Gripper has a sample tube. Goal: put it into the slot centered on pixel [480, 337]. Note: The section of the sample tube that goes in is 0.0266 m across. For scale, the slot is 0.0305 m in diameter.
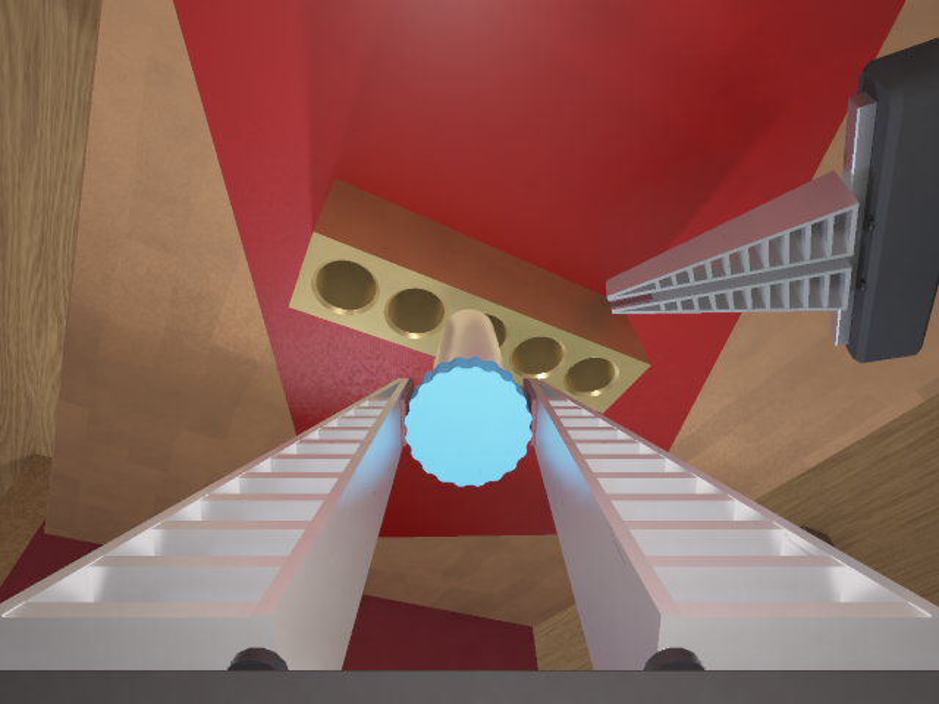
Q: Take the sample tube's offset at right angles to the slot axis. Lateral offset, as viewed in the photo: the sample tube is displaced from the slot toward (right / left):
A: Left
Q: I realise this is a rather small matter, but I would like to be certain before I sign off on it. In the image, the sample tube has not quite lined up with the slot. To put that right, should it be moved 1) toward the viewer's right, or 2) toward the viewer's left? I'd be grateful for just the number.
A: 1
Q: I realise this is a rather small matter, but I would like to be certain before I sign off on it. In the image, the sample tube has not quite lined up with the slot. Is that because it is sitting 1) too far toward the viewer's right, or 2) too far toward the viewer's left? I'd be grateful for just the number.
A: 2
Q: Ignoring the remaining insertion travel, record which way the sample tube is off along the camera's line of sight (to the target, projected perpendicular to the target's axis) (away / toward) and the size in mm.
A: Toward, 16.6 mm
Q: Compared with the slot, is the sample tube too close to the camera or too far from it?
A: Too close
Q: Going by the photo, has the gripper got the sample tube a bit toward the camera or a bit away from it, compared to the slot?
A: A bit toward the camera, 16.6 mm.
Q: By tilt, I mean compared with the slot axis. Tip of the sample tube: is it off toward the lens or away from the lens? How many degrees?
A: Away from the lens, 29°
